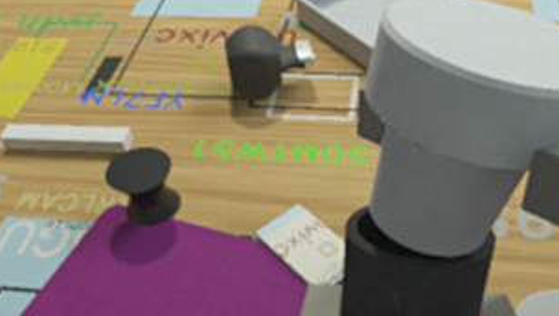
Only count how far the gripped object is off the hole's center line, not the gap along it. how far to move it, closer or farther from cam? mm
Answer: farther, 5 mm
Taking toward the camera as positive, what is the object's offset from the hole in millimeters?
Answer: 5 mm
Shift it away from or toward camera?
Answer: Away
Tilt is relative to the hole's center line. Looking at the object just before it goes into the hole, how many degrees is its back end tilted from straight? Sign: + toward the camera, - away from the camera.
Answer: +10.1°
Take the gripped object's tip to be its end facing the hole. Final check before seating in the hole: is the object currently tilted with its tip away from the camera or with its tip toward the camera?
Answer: It is tilted with its tip 10.1° away from the camera.
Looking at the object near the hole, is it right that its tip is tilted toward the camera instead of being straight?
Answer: No
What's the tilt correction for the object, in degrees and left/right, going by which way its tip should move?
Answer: 11.1° right
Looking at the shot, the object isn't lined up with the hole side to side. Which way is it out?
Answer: Right
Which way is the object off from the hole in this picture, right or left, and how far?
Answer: Right, 2 mm
